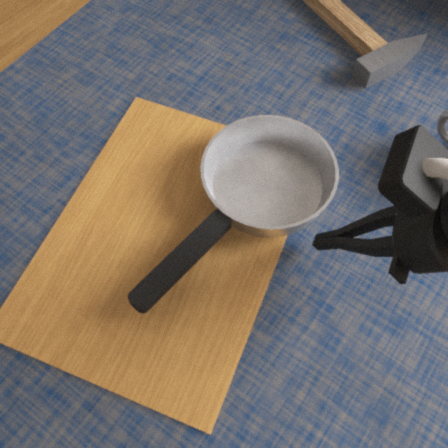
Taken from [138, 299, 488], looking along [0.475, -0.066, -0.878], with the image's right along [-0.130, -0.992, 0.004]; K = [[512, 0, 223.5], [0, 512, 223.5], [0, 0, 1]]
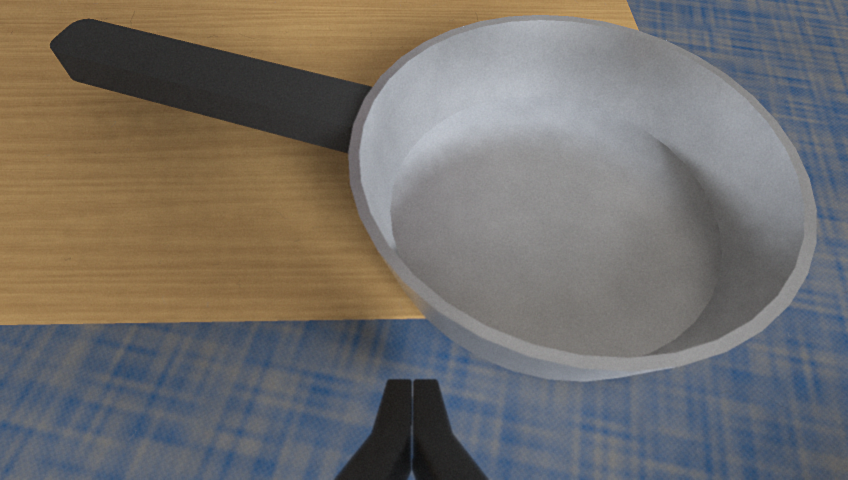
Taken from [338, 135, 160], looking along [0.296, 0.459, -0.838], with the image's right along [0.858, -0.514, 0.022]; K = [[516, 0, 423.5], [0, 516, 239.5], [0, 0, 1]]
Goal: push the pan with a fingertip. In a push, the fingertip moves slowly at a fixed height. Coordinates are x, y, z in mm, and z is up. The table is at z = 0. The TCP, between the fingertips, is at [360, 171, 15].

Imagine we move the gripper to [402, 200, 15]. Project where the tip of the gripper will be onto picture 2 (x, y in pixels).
[479, 255]

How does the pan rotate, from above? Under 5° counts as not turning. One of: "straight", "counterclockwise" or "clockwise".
straight

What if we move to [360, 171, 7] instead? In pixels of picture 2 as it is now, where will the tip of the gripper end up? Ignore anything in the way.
[412, 405]
